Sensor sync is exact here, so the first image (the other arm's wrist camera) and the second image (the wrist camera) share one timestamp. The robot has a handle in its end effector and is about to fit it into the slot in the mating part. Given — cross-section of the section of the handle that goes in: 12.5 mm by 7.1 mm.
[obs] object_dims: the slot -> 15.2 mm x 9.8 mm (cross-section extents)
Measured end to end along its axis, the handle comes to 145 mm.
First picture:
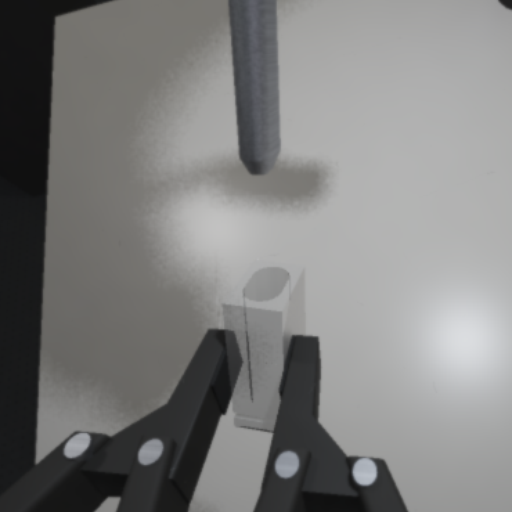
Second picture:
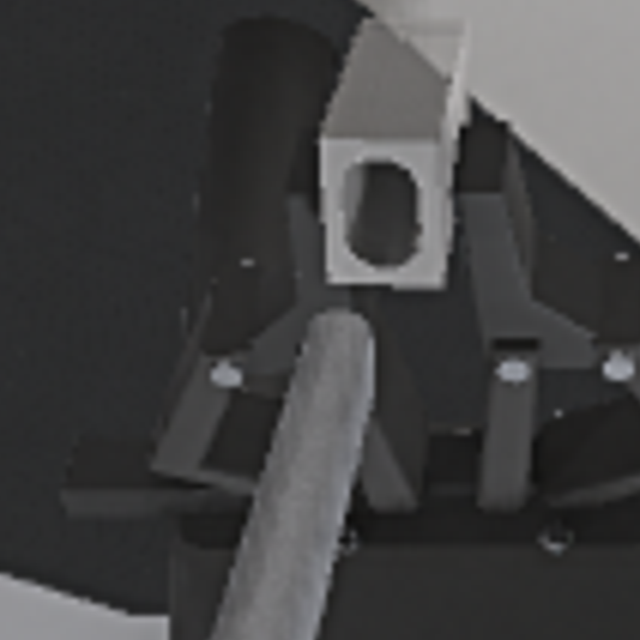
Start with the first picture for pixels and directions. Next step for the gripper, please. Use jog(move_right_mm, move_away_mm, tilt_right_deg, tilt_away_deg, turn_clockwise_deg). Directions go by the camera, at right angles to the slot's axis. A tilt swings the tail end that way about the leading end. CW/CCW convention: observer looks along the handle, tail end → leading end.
jog(0.0, 0.0, 0, 0, 0)
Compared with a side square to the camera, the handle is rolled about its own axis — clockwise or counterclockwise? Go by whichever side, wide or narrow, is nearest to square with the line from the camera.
clockwise
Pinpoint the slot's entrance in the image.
(267, 282)
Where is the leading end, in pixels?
(261, 169)
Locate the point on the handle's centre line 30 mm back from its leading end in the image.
(254, 27)
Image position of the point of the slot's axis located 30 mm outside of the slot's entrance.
(261, 172)
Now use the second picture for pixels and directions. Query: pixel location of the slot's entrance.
(381, 214)
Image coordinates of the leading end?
(347, 340)
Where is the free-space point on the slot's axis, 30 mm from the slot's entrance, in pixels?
(348, 337)
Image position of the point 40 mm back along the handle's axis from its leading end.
(285, 564)
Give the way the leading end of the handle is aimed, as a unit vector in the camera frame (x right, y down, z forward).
[0.05, -0.57, 0.82]
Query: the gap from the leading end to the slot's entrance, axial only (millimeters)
30.7 mm
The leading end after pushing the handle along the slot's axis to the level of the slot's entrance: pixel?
(381, 214)
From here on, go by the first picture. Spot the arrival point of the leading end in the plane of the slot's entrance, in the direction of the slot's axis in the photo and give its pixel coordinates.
(267, 282)
